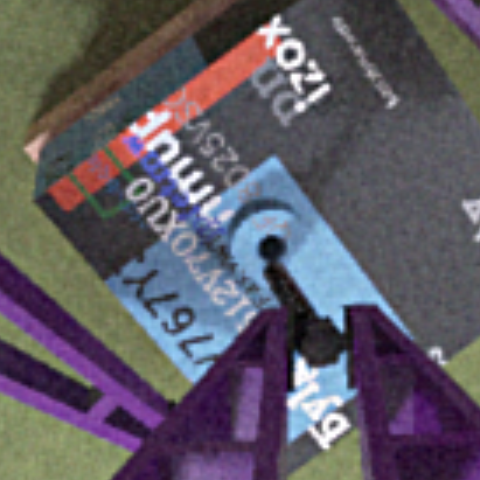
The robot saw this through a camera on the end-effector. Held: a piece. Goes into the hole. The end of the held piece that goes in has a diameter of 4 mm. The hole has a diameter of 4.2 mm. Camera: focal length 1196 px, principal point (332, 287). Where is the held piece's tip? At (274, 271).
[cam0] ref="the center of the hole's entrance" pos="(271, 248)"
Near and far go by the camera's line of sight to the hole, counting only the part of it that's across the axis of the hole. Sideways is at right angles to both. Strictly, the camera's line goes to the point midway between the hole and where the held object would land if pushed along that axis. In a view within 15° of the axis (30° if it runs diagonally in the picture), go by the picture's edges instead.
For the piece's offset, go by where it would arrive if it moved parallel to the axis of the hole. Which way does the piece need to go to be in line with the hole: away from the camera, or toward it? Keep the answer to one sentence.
It needs to go toward the camera.

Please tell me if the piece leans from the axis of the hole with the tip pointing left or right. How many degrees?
3 degrees left

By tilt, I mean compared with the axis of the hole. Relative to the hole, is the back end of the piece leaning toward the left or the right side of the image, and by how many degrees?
Toward the right side, 3 degrees

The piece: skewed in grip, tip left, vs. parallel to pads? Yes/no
yes
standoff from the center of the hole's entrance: 2.4 mm
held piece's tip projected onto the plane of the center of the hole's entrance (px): (272, 266)
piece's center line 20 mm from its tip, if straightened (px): (296, 321)
